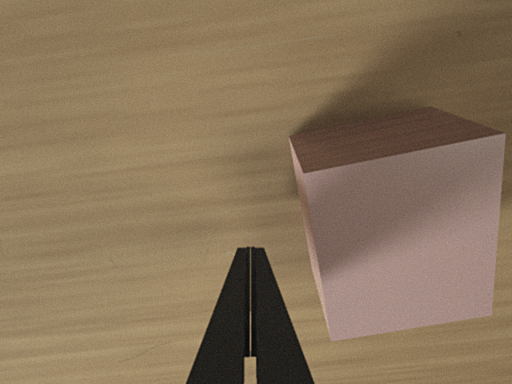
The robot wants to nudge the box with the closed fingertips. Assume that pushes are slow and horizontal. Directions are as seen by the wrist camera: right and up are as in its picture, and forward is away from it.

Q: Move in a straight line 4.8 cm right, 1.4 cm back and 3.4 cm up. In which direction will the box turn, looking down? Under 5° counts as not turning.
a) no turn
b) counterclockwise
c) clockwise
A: c

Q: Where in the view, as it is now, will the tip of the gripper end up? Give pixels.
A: (389, 166)

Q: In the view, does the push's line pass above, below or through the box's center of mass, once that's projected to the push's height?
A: Above it
